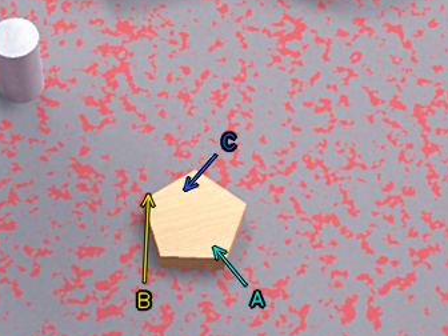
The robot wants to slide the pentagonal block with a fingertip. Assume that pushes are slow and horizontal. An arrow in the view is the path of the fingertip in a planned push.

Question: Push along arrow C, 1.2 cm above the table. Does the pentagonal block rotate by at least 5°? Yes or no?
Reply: Yes
